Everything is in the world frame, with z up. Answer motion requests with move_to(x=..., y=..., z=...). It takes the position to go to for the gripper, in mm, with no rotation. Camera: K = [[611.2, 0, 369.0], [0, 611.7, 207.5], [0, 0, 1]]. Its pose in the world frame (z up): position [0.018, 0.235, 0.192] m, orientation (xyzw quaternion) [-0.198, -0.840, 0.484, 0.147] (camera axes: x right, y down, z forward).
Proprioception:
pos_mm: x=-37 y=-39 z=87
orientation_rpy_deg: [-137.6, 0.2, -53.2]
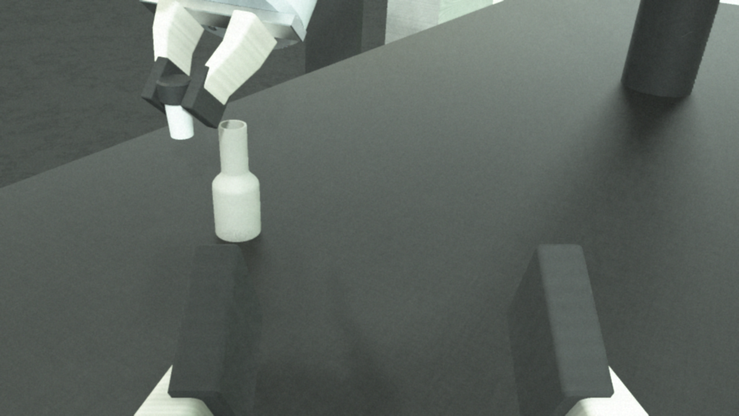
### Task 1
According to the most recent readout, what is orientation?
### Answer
[-137.6, 0.2, -53.2]

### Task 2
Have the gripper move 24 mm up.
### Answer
move_to(x=-37, y=-39, z=111)
